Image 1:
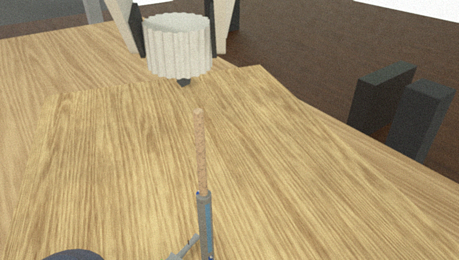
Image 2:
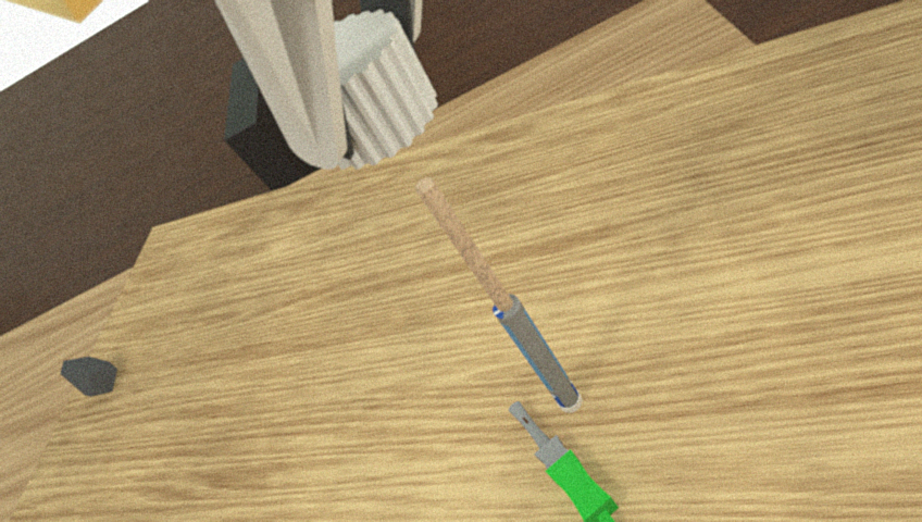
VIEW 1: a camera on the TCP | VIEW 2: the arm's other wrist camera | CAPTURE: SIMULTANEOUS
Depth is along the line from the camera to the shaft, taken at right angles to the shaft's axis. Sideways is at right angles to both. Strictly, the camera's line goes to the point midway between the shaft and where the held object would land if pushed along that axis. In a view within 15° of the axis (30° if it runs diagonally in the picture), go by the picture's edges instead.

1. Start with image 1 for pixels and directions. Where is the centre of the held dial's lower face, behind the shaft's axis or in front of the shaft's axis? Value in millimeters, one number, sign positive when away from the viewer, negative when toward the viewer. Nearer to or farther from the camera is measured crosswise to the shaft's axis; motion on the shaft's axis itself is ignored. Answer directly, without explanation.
-5
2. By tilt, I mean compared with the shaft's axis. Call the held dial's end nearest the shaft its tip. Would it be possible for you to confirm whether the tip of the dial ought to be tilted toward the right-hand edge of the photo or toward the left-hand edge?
It ought to be tilted toward the right-hand edge.
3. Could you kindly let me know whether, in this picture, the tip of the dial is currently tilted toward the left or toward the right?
The tip is tilted toward the left.
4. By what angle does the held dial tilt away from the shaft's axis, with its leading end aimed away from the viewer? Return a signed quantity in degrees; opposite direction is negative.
+1
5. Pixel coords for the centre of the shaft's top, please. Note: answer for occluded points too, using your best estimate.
(197, 110)
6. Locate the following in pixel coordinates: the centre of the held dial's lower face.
(180, 65)
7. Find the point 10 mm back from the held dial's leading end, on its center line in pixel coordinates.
(178, 43)
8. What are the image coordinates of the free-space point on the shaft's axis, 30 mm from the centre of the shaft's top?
(194, 55)
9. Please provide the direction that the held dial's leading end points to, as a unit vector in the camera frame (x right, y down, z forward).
[-0.03, 0.81, 0.58]
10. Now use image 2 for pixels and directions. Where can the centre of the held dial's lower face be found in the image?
(379, 123)
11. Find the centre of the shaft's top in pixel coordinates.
(423, 184)
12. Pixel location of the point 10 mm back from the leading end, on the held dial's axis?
(357, 88)
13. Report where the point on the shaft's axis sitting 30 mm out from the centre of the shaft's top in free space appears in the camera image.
(366, 99)
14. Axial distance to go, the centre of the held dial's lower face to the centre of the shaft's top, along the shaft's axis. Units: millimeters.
28 mm
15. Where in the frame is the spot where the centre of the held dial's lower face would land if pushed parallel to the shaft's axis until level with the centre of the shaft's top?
(432, 201)
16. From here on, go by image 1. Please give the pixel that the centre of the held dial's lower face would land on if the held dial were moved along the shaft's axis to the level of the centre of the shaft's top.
(185, 116)
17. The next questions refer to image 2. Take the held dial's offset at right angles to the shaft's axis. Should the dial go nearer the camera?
No
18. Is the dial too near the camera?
Yes
